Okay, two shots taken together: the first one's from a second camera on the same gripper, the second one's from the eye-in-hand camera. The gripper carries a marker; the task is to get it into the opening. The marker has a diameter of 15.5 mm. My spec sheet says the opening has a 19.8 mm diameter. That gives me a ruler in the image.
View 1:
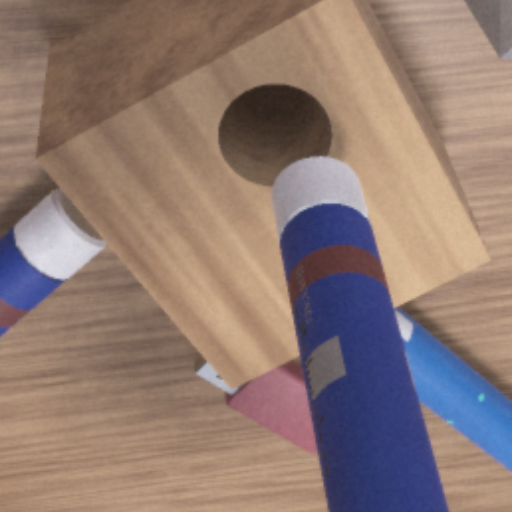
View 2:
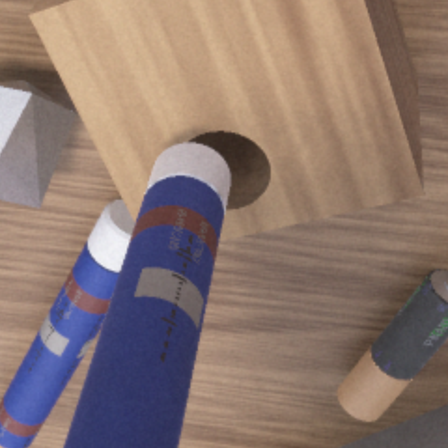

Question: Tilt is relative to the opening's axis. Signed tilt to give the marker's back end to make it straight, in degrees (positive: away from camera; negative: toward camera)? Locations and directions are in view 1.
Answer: -6°
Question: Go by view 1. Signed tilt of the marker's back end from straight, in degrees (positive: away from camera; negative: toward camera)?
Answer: +6°
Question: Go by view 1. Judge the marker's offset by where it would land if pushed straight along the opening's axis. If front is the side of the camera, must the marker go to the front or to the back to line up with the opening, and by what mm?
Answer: To the front, 6.0 mm.
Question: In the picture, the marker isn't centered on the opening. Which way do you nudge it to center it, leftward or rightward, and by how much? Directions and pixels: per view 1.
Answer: Leftward, 4.8 mm
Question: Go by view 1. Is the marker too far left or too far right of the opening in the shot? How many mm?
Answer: Right, 4.8 mm
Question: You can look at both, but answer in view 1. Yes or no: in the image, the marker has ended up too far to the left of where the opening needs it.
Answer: No
